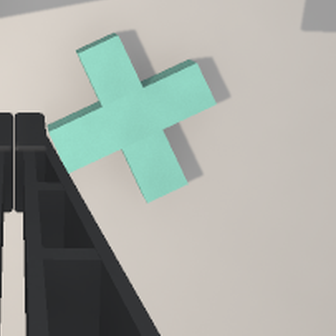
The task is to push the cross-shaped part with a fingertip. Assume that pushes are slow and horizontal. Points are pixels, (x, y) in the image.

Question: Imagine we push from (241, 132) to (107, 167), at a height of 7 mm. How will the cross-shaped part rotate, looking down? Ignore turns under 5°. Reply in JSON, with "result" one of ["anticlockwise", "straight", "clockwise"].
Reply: {"result": "clockwise"}
